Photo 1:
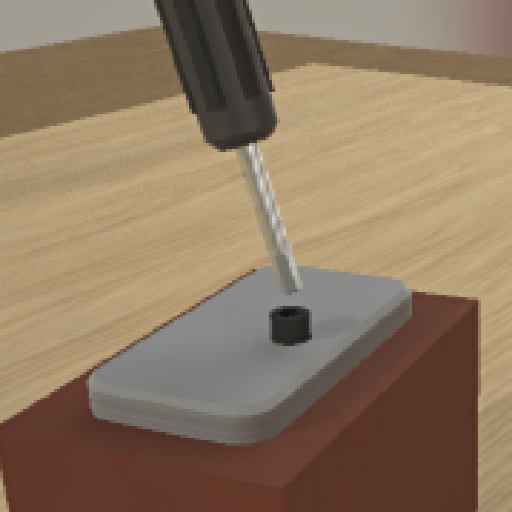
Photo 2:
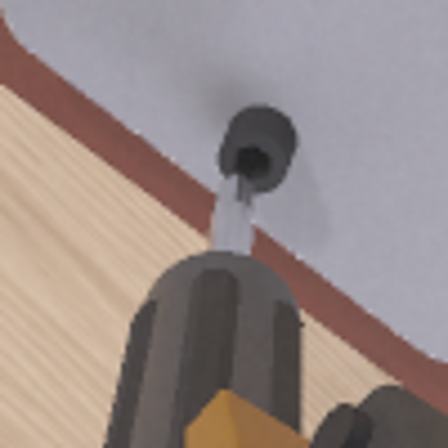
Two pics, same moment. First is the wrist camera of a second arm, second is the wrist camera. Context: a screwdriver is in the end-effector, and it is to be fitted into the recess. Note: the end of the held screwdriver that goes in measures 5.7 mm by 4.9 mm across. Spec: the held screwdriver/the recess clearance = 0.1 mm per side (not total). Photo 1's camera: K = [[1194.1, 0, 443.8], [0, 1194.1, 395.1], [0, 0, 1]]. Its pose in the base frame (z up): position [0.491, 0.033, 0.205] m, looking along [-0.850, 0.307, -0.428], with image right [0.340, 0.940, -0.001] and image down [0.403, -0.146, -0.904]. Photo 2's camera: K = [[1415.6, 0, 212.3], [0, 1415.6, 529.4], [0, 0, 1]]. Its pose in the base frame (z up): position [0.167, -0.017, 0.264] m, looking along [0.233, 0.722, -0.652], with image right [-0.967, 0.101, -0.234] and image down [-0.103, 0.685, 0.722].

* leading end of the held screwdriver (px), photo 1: (291, 290)
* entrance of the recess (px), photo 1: (289, 312)
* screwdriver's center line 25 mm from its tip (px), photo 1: (261, 193)
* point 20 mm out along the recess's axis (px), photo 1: (285, 236)
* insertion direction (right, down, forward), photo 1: [0.00, 0.90, 0.43]
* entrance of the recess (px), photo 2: (252, 163)
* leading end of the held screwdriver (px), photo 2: (235, 192)
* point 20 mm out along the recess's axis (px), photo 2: (220, 247)
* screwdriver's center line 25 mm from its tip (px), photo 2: (227, 268)
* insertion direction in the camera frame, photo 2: [0.23, -0.72, 0.65]
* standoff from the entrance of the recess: 6.3 mm
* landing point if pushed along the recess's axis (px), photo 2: (245, 167)
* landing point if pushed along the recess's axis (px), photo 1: (293, 314)
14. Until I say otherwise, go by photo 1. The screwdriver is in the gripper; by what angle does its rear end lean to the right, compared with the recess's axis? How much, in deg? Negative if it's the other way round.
-14
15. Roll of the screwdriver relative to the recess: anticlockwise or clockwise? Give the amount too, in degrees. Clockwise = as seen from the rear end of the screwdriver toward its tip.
Unclear from this view: probably between 13° clockwise and 17° anticlockwise. A closer look or another angle would help.
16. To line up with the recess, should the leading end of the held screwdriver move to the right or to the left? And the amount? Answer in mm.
0.9 mm left
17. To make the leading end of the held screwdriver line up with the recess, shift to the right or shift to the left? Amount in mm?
0.9 mm left
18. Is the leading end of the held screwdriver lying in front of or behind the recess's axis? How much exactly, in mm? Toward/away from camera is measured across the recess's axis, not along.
0.9 mm in front
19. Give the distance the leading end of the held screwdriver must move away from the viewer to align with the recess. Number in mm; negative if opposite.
+0.9
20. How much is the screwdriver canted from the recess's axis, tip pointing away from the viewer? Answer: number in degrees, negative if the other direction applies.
-9
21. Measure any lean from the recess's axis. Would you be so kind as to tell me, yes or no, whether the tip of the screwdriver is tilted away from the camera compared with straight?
No
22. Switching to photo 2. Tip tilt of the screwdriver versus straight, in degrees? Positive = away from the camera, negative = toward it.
+15°
